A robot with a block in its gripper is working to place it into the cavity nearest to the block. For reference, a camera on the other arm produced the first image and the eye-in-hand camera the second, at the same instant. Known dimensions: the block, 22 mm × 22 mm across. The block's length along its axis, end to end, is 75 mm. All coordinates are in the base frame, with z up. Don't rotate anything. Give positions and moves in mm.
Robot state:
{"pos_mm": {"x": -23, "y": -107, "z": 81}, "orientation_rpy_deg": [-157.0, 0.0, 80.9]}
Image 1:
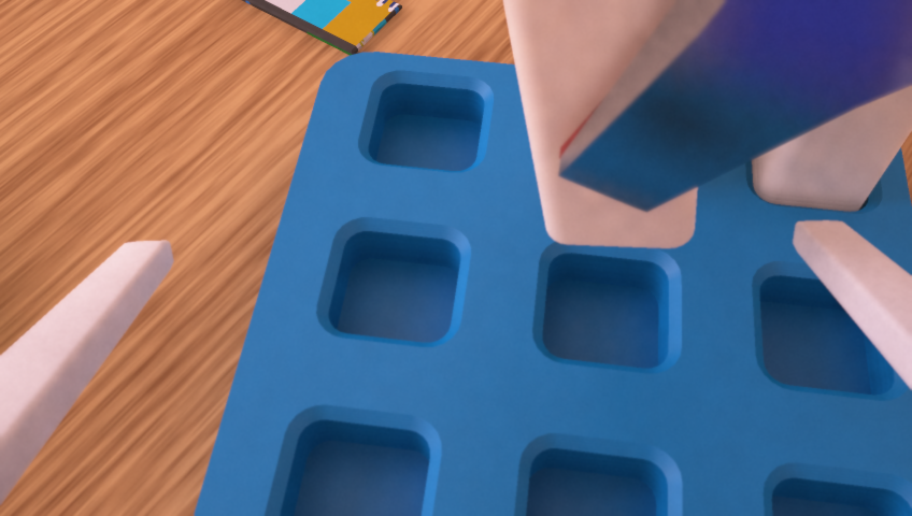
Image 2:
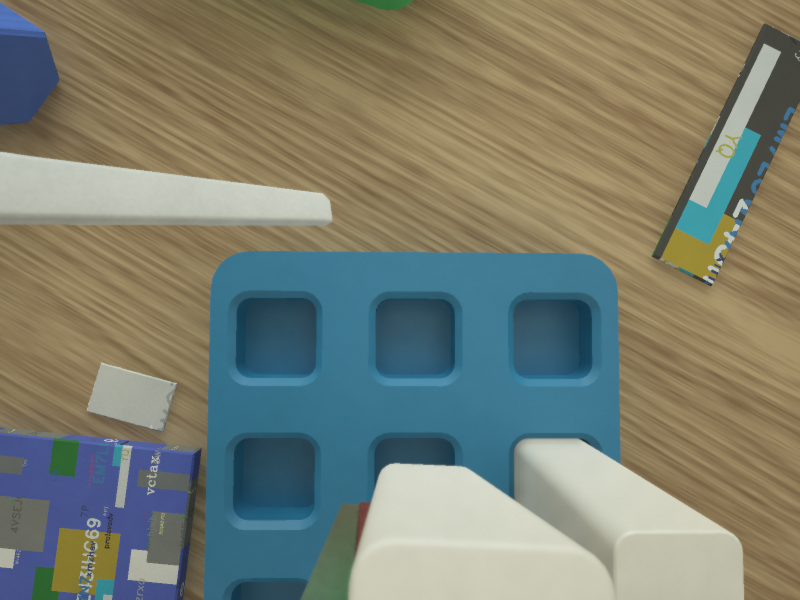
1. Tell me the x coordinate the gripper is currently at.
-23
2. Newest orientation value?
[-157.0, 0.0, 80.9]
